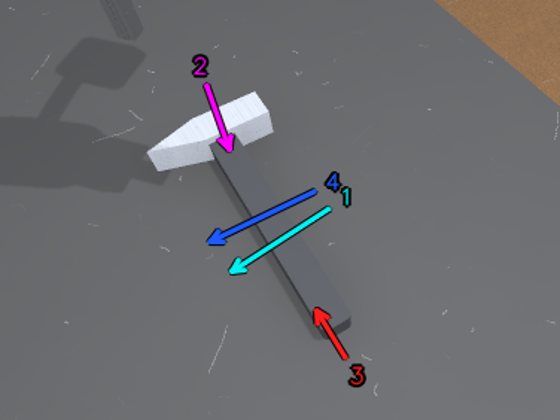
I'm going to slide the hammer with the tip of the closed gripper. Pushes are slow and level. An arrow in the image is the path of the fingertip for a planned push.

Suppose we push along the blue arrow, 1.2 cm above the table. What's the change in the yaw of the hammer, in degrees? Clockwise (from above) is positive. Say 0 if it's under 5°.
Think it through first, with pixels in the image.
The push goes from [314, 191] to [210, 241].
In the image, it goes mostly left.
The center of mass is at [226, 141].
The push's line passes below the center of mass.
Pushing left, below the center of mass, turns it clockwise.
Answer: 36
